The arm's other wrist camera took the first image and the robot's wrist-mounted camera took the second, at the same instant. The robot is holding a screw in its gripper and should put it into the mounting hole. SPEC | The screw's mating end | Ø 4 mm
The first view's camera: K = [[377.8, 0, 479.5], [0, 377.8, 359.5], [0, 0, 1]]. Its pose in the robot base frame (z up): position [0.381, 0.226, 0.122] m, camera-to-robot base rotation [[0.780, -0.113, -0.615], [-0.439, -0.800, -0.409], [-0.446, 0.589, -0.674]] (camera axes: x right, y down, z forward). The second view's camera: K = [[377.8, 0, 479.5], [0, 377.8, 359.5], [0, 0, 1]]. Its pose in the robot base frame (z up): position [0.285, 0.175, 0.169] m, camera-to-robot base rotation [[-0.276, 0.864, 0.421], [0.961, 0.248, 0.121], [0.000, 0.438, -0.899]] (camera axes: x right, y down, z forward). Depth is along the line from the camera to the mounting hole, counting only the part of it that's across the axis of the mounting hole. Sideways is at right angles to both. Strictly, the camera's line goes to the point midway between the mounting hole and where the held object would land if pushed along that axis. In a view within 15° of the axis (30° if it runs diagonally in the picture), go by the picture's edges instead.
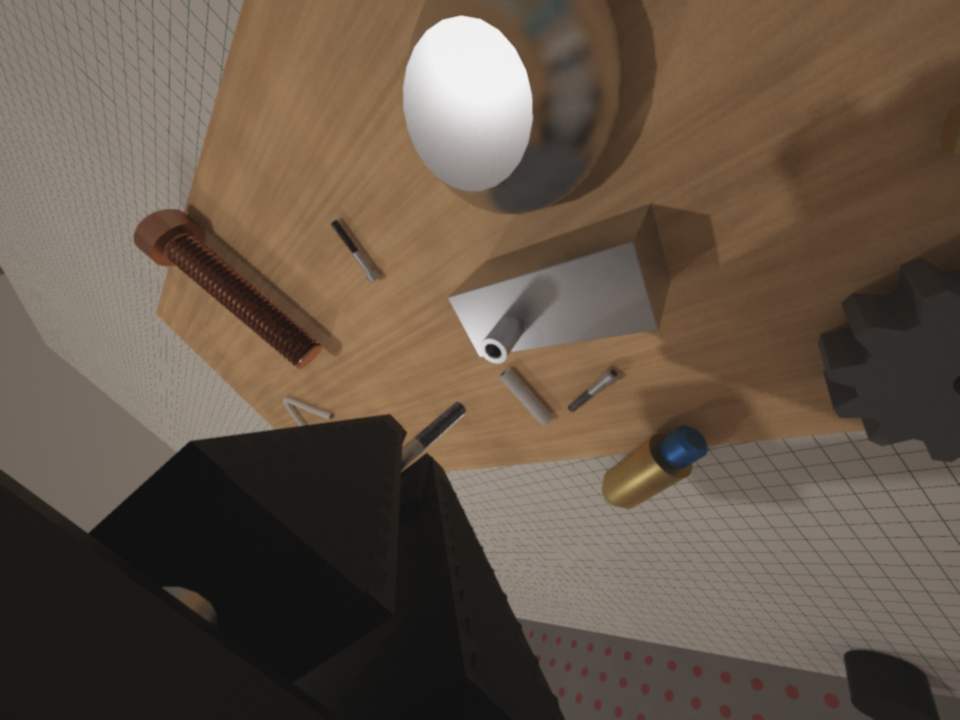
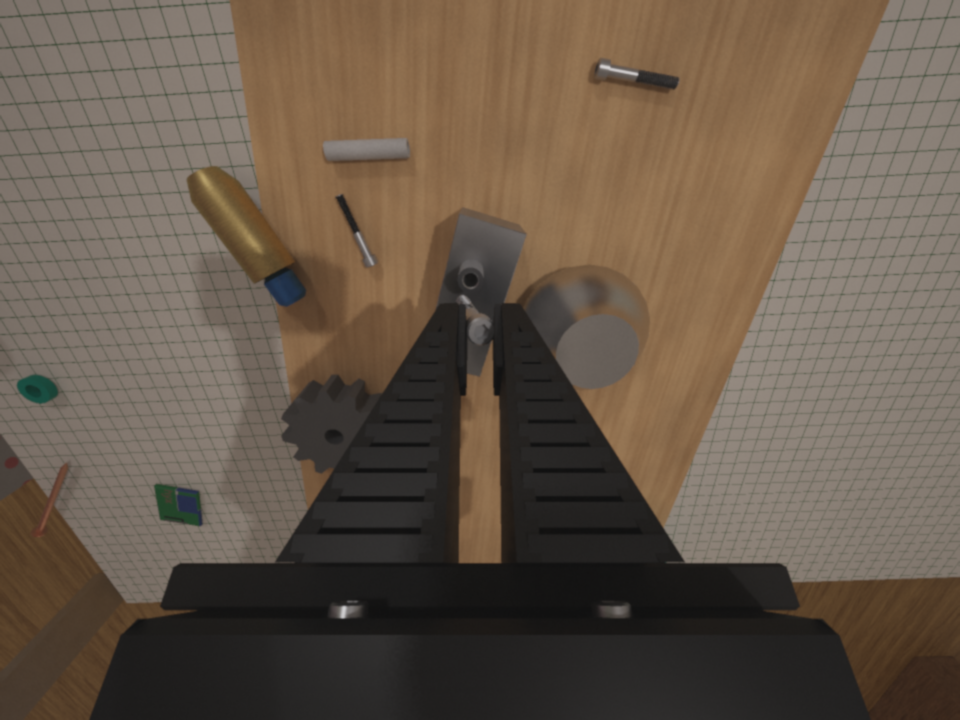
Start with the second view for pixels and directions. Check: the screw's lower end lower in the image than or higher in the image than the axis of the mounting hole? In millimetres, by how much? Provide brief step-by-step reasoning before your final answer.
Tip at (462, 302), mounting hole at (470, 280)
Gap along the axis ≈ 22.9 mm
Pushed straight in, it lands at (465, 281)
Its miss has a component of 1.3 px down in the image
Scale that way ≈ 2.94 px/mm
Offset = 1.3 / 2.94 = 0.4 mm
So: 0.4 mm lower
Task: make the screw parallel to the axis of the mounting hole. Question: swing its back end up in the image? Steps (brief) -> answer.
Tip at (462, 302)
20 mm back along its center line: (473, 320)
If it were straight, that would be at (458, 327)
The difference has a component of 6.9 px up in the image
At about 4.01 px/mm, that's 6.9 / 4.01 = 1.7 mm
Its back end leans asin(1.7 / 20) = 5° that way, so its tip points down in the image
So: No
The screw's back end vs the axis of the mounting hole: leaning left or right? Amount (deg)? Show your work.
Tip at (462, 302)
20 mm back along its center line: (473, 320)
If it were straight, that would be at (458, 327)
The difference has a component of 15.1 px right
At about 4.26 px/mm, that's 15.1 / 4.26 = 3.5 mm
Its back end leans asin(3.5 / 20) = 10° that way, so its tip points left
So: 10° right
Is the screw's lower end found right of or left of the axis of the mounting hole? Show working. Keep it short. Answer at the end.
Tip at (462, 302), mounting hole at (470, 280)
Gap along the axis ≈ 22.9 mm
Pushed straight in, it lands at (465, 281)
Its miss has a component of 5.4 px left
Scale that way ≈ 2.97 px/mm
Offset = 5.4 / 2.97 = 1.8 mm
So: Left
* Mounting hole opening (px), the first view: (493, 351)
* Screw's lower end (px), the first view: (460, 407)
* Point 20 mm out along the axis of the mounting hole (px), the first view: (460, 395)
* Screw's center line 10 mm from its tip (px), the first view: (433, 430)
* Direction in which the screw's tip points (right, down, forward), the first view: [0.60, -0.47, 0.64]
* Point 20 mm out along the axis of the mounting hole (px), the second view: (469, 297)
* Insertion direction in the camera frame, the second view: [0.00, -0.44, 0.90]
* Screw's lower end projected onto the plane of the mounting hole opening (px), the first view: (497, 355)
